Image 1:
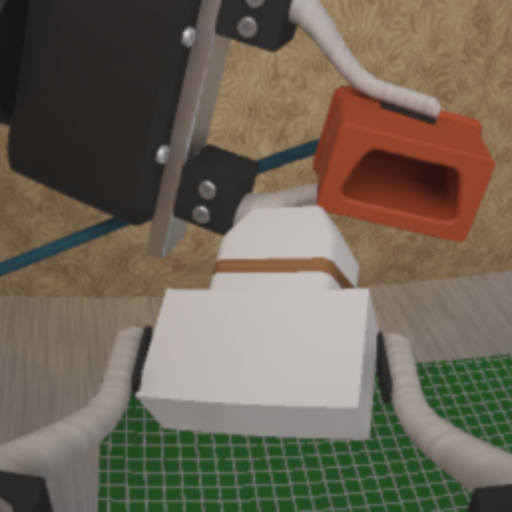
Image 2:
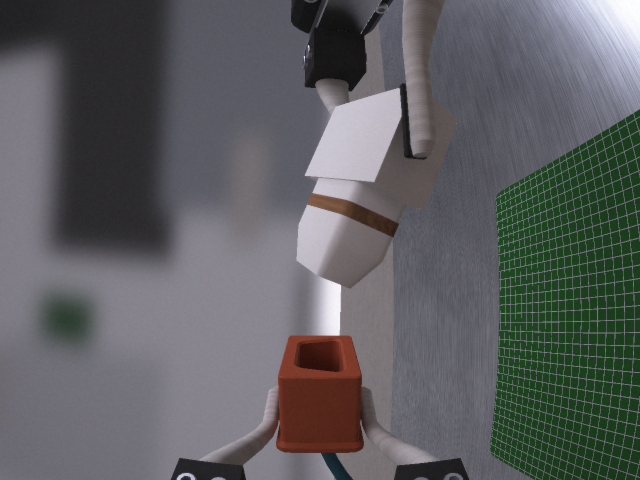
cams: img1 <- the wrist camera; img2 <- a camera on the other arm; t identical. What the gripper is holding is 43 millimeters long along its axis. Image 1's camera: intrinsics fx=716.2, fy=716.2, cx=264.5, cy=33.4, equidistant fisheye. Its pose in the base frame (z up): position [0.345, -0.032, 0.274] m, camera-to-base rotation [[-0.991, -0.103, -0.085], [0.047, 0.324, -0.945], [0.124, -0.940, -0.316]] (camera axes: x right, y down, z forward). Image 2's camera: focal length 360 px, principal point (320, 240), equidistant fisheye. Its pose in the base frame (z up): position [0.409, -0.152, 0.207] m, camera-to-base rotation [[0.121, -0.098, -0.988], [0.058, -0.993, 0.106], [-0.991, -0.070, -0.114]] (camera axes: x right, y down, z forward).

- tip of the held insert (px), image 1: (288, 220)
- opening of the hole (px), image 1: (406, 186)
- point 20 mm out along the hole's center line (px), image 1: (415, 226)
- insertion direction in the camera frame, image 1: [0.08, -0.24, 0.97]
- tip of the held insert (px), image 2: (320, 272)
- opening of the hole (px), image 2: (319, 353)
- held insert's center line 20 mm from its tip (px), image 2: (353, 194)
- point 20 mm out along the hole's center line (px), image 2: (319, 293)
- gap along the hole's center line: 31 mm
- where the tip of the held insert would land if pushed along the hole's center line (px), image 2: (320, 389)
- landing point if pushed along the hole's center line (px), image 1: (295, 159)

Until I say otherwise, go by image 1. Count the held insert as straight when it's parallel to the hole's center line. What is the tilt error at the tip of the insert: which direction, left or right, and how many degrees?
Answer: Right, 6.9°

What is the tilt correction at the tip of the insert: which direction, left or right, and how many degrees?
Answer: Left, 6.9°

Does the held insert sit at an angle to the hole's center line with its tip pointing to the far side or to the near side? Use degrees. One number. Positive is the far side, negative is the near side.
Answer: -22.3

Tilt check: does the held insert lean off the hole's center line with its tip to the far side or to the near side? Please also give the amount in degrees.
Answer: near side, 22.3°

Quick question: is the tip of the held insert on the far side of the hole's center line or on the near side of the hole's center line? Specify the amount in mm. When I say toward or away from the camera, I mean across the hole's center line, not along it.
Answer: near side, 9 mm

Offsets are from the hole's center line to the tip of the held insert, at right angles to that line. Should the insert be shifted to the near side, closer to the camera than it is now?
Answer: No

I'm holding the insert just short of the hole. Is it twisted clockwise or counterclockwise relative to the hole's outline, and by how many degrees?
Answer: Counterclockwise, 25.1 degrees.

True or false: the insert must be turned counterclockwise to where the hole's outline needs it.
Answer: False

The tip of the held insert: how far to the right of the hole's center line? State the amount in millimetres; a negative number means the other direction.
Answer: -26
